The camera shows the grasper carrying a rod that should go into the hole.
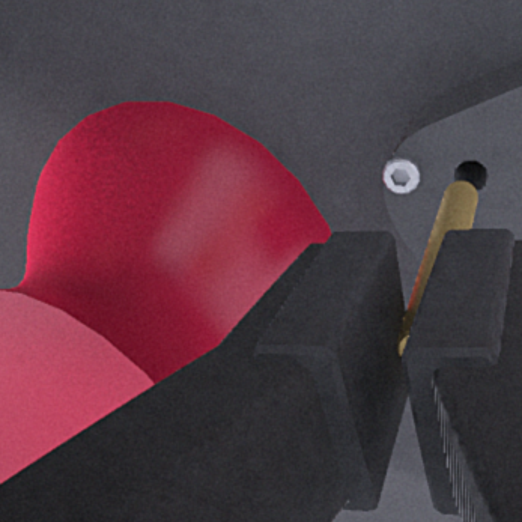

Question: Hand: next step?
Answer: Swing the rod's tail end 2° right, pivoting on its tip. Move the rod 0.9 mm right. Then push it straight in.
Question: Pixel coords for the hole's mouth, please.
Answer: [470, 176]
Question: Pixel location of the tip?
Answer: [461, 195]
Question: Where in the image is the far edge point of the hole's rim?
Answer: [468, 191]
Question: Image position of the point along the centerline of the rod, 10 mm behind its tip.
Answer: [453, 224]
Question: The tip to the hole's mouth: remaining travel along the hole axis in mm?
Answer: 7.5 mm
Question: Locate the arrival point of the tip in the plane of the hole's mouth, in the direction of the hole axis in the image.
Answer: [464, 177]
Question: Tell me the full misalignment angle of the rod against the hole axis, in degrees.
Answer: 2°
